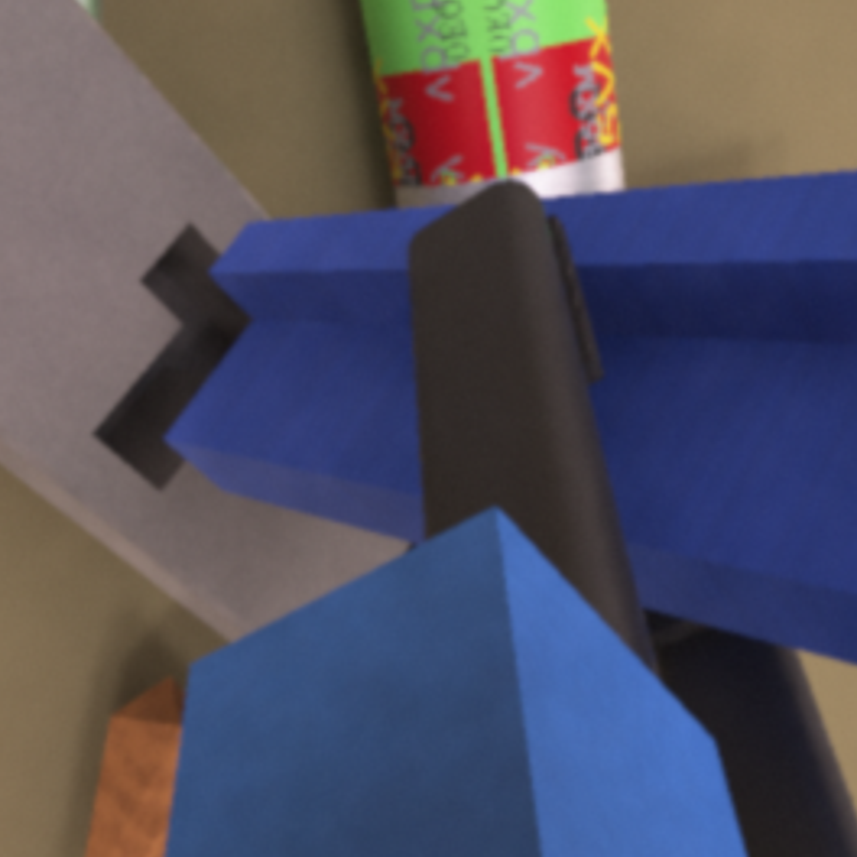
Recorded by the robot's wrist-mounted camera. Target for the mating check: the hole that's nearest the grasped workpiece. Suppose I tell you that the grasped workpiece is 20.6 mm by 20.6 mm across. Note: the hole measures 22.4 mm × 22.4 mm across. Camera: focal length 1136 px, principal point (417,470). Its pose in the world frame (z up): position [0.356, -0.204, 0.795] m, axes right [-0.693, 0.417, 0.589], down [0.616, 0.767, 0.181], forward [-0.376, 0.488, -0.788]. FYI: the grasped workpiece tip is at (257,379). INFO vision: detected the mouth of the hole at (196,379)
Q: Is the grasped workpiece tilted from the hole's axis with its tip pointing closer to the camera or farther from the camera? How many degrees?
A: 2° closer

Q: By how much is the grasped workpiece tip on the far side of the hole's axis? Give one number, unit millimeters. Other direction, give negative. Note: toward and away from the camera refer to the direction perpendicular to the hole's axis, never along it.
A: 0.6

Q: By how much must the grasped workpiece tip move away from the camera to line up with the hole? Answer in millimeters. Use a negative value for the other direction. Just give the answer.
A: -0.6

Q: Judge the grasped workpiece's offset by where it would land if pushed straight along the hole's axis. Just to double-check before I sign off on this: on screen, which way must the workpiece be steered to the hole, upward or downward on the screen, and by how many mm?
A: Downward, 1.5 mm

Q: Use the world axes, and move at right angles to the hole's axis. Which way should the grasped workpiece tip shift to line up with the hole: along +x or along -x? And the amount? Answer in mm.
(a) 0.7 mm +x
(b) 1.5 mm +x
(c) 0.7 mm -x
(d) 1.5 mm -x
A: b

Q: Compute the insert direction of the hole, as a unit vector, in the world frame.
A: [0.00, 0.00, -1.00]

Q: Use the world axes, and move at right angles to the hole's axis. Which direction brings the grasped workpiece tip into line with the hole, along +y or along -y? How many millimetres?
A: 0.6 mm +y

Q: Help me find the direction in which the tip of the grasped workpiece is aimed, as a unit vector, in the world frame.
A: [0.07, 0.02, -1.00]

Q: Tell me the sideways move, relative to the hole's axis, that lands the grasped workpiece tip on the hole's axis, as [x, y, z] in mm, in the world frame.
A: [1.5, 0.6, 0.0]
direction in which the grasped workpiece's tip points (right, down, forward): [-0.63, -0.12, 0.77]
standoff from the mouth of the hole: 11.3 mm
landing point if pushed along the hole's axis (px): (204,366)
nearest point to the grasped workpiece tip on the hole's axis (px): (248,393)
